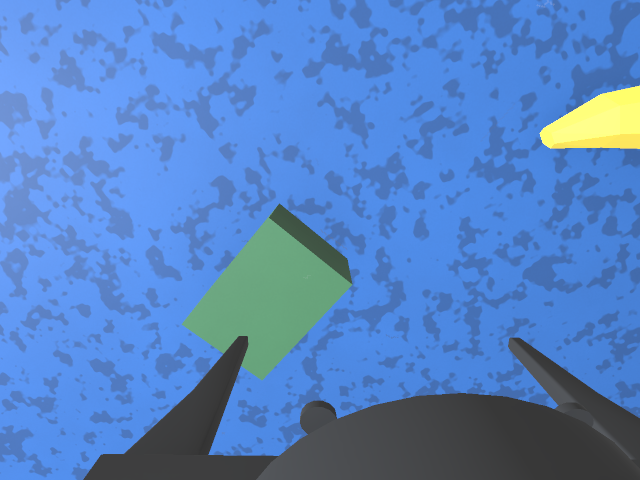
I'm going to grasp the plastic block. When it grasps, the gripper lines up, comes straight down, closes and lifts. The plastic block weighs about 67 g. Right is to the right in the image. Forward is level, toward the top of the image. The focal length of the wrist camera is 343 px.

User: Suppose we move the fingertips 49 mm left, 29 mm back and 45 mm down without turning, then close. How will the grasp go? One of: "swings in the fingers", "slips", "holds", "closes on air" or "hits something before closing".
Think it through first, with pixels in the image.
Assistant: Open fingertips: (165, 341) and (339, 342)
Their height above the table: 18 mm
Way in: clear.
The fingers overlap it by 12 mm from their tips.
They meet a corner or a slope.
That's too steep for friction to hold.
Answer: slips
